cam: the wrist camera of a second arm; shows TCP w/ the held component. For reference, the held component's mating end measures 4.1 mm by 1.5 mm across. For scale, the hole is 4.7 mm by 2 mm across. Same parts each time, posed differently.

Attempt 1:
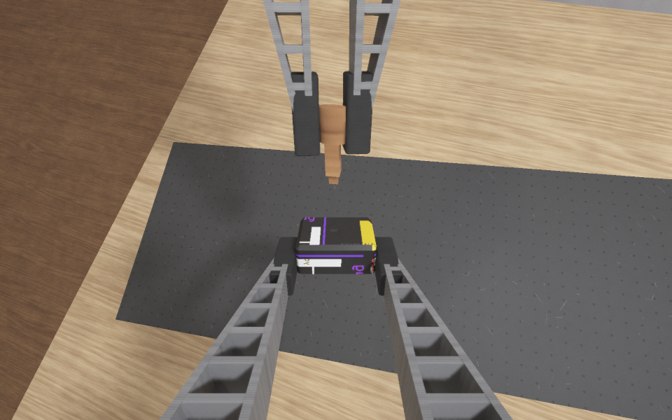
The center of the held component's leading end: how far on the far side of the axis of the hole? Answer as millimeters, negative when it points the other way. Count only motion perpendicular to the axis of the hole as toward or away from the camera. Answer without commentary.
-1.3
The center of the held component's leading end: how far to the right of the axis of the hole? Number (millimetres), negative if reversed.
-0.4
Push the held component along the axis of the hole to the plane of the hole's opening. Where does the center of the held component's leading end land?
(333, 231)

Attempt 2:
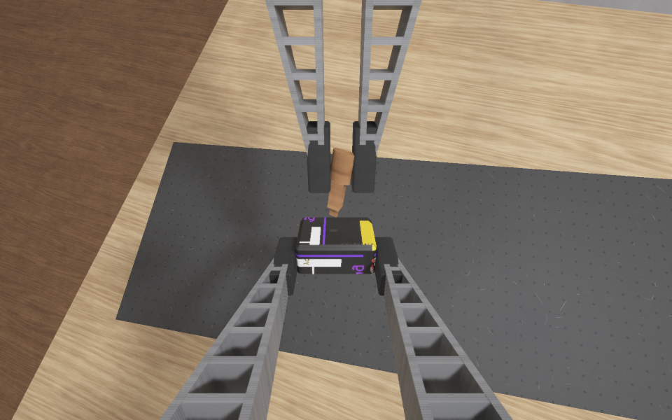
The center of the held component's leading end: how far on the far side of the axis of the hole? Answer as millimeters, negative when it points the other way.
+5.6
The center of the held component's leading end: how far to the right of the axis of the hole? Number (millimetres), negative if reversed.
-0.6
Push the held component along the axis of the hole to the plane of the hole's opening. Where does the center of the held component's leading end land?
(333, 224)

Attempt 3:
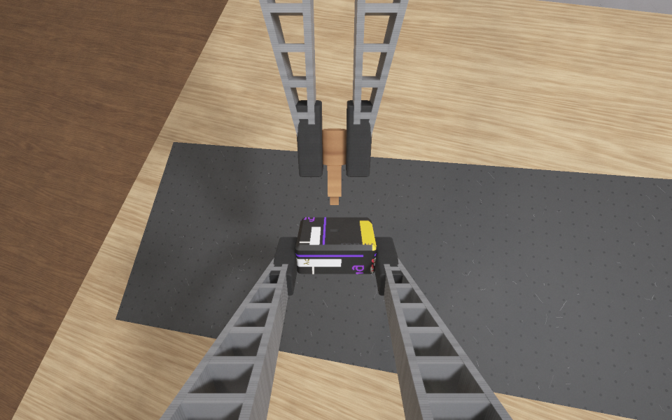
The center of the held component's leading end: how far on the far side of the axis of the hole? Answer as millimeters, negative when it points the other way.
0.0
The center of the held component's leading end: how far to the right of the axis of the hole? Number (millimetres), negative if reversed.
0.0
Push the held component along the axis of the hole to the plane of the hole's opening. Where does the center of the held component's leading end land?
(334, 230)

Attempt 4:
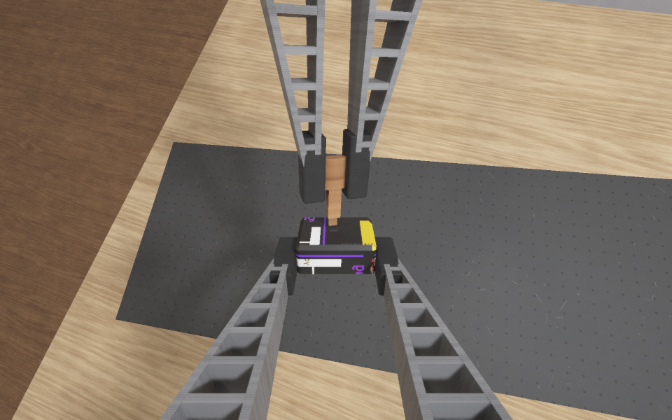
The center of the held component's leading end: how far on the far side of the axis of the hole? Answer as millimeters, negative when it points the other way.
+2.2
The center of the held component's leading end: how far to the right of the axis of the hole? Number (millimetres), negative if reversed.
-1.0
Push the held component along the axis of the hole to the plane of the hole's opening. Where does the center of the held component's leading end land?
(332, 228)

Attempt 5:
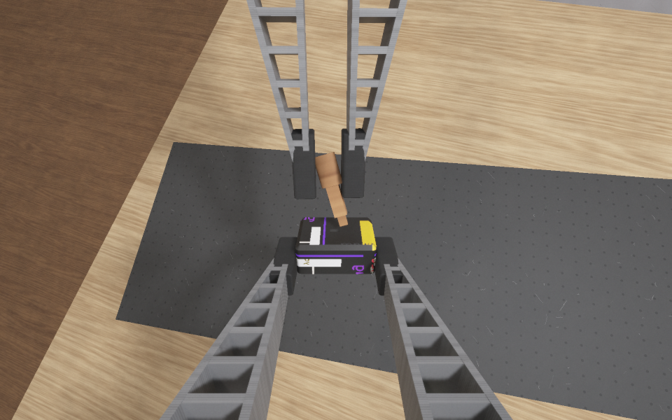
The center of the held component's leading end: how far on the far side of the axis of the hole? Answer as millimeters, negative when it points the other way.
-0.6
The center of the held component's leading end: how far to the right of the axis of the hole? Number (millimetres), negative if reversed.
+4.7
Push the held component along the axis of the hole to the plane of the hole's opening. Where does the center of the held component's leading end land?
(343, 231)

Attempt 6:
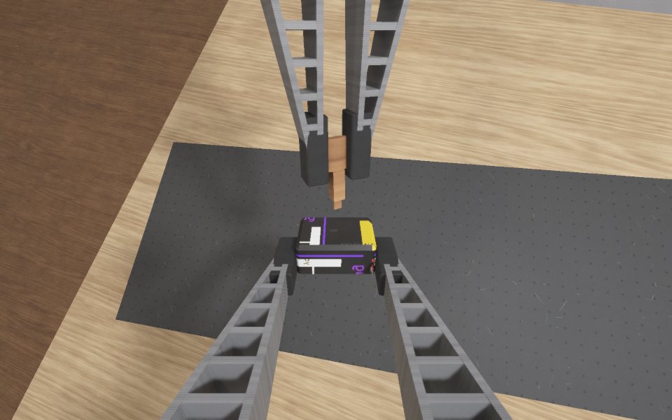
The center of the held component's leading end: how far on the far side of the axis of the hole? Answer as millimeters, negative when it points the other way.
+4.8
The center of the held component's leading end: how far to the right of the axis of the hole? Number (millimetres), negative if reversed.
+1.3
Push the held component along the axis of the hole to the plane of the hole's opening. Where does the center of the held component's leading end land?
(337, 225)

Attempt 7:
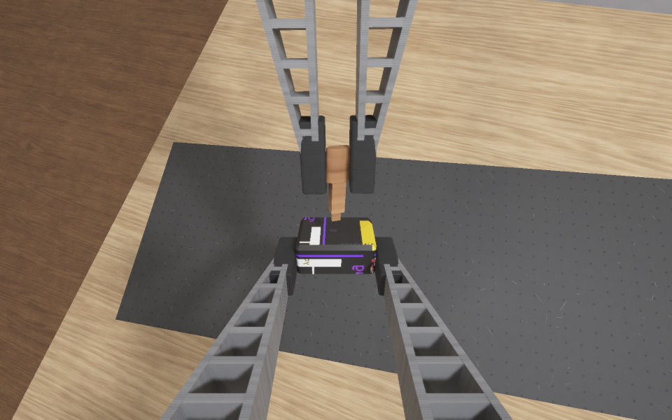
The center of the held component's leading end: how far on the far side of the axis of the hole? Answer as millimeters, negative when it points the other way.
-6.8
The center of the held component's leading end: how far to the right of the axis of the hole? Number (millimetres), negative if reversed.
+0.6
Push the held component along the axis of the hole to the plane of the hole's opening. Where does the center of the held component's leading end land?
(335, 238)

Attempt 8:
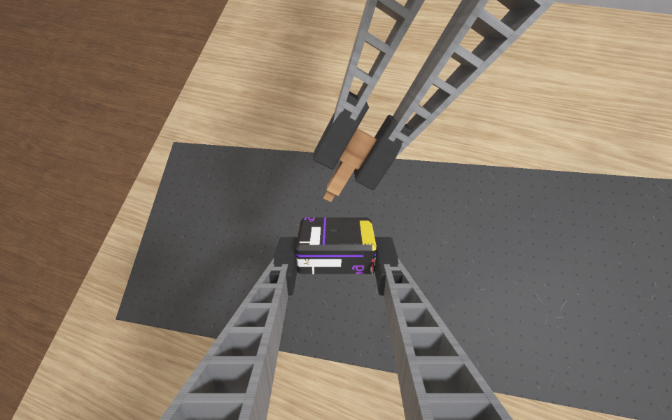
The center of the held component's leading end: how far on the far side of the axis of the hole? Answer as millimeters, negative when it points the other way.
0.0
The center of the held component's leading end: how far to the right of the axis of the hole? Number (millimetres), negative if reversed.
-3.4
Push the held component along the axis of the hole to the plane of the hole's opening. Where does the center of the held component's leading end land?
(327, 230)
